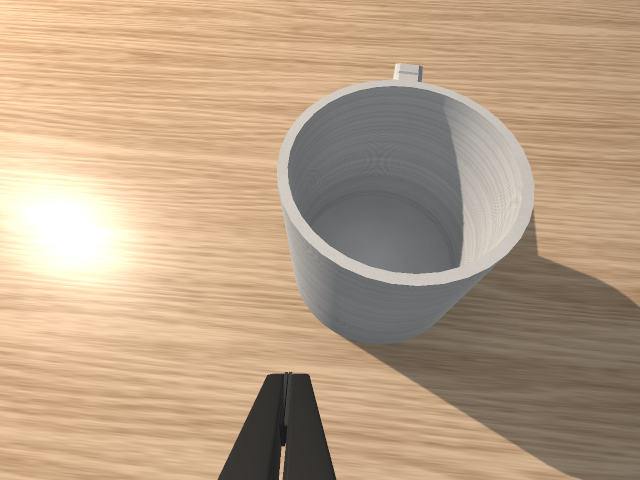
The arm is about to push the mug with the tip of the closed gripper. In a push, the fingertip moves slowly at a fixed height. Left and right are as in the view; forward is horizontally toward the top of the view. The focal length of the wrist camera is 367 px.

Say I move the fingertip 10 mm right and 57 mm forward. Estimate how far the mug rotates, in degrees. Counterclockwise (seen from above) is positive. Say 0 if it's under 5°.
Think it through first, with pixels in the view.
The push goes from (289, 381) to (322, 218).
In the view, it goes mostly up.
The center of mass is at (384, 221). Projected to the push's height, it's at (393, 190).
The push's line passes left of the center of mass.
Pushing up, left of the center of mass, turns it clockwise.
Answer: -15

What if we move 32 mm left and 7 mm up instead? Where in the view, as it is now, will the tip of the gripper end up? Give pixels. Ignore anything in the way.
(174, 379)

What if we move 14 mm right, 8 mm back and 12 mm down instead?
(334, 412)

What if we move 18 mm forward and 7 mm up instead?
(289, 317)

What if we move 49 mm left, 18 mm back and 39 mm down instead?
(165, 445)

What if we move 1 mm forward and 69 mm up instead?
(246, 312)

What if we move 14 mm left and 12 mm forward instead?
(245, 342)
